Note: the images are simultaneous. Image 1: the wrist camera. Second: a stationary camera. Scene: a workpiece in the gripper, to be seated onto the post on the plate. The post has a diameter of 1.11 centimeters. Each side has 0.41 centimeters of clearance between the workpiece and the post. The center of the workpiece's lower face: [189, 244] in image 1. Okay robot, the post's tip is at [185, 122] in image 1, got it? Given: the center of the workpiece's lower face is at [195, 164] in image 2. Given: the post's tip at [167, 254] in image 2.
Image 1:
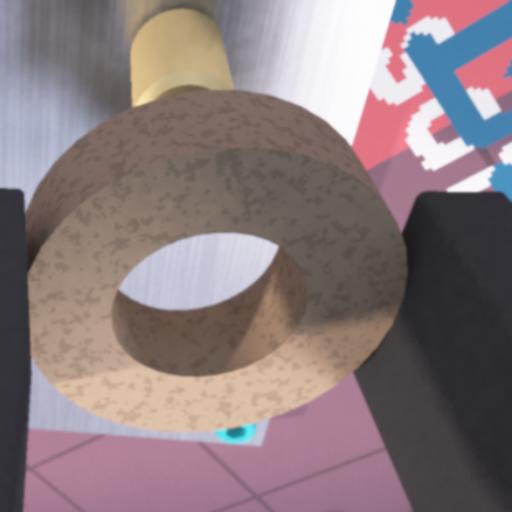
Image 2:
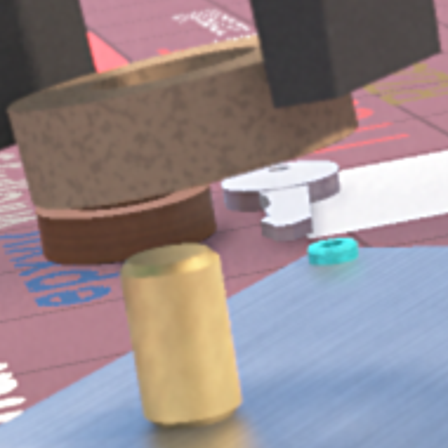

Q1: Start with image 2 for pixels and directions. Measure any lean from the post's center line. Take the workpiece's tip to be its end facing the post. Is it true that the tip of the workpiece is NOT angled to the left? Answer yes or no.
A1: yes
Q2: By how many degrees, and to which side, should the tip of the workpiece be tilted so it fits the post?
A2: 5° to the left
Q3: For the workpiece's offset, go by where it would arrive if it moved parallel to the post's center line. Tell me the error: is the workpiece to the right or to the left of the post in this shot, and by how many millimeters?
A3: To the right, 4.6 millimeters
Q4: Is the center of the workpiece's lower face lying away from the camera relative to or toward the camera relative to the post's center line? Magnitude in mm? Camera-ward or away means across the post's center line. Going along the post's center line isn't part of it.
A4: away, 9.8 mm
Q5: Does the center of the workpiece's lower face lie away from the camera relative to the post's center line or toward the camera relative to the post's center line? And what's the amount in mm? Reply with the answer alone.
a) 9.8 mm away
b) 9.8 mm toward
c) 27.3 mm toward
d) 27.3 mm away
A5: a
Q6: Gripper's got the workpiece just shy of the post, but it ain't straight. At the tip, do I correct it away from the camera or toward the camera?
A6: Away
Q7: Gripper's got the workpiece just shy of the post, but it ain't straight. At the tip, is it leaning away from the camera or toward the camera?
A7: Toward
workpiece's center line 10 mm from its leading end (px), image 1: [206, 303]
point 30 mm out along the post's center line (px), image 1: [208, 301]
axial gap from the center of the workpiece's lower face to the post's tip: 7.5 mm
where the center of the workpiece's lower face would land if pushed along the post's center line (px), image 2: [206, 230]
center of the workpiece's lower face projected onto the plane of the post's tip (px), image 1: [185, 205]
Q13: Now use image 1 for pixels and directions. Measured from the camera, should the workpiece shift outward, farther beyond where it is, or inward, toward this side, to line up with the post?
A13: Inward
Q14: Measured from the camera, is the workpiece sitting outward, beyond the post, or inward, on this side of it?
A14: Outward
